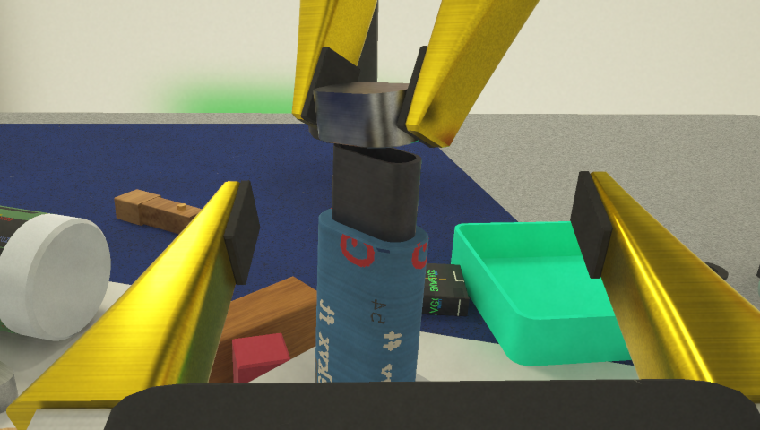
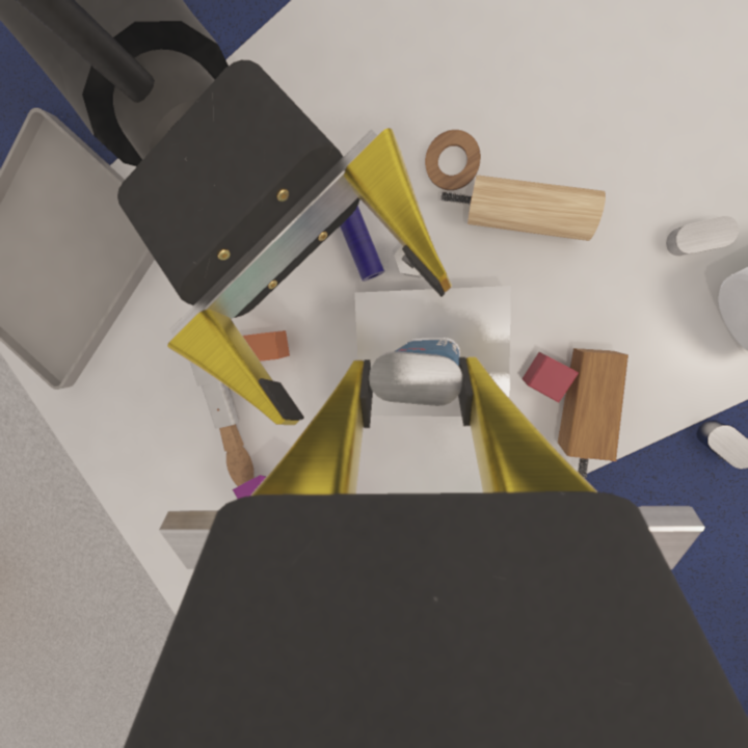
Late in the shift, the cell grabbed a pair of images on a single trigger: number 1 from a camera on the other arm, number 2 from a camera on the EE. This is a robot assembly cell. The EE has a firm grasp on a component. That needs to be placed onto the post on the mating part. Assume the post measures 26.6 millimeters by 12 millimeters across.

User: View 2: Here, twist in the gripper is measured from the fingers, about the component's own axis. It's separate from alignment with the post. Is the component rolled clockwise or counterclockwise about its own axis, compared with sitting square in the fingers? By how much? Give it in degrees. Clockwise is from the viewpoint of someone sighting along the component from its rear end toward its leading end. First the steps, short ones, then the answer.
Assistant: Across its leading end, its midline runs from [371, 372] to [456, 379]
Square in the fingers, that would run from [371, 376] to [456, 374]
So it's rolled about 7° clockwise
=> clockwise, 7°
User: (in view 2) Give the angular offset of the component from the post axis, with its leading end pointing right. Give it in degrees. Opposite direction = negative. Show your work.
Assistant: Leading end at [414, 375]
10 mm back along its center line: [415, 378]
If it were straight, that would be at [410, 380]
The difference has a component of 4.4 px right
At about 2.88 px/mm, that's 4.4 / 2.88 = 1.5 mm
Its rear end leans asin(1.5 / 10) = 9° that way, so its leading end points left
=> -9
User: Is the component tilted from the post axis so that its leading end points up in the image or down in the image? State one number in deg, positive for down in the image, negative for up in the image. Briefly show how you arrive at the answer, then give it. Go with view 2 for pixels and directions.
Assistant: Leading end at [414, 375]
10 mm back along its center line: [415, 378]
If it were straight, that would be at [410, 380]
The difference has a component of 1.6 px up in the image
At about 2.85 px/mm, that's 1.6 / 2.85 = 0.6 mm
Its rear end leans asin(0.6 / 10) = 3° that way, so its leading end points down in the image
=> 3
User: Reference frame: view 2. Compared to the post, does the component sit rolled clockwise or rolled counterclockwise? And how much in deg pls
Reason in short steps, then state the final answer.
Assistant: Across its leading end, its midline runs from [371, 372] to [456, 379]
Matched to the post, that would run from [371, 376] to [456, 374]
So it's rolled about 6° clockwise
=> clockwise, 6°
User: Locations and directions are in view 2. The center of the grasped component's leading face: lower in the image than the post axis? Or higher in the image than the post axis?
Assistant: higher
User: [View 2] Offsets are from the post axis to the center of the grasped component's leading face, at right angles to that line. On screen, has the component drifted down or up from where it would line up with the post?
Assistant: Up
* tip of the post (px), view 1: [376, 150]
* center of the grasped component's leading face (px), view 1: [368, 138]
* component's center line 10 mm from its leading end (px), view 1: [364, 99]
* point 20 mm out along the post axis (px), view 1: [380, 74]
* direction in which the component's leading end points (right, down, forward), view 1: [0.10, 0.95, 0.31]
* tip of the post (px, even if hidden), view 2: [413, 381]
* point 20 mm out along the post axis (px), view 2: [406, 391]
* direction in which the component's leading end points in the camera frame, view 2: [0.02, -0.12, 0.99]
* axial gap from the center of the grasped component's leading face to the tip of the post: 3.7 mm
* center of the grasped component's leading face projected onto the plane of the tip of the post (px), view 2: [415, 374]
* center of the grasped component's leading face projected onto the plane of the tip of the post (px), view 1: [368, 152]
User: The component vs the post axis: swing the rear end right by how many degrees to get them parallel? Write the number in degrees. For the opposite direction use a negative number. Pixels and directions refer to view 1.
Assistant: 9
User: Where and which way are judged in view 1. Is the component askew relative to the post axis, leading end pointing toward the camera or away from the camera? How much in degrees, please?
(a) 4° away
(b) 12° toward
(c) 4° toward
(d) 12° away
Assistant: c
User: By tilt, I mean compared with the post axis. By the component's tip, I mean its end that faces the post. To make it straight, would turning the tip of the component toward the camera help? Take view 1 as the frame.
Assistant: No
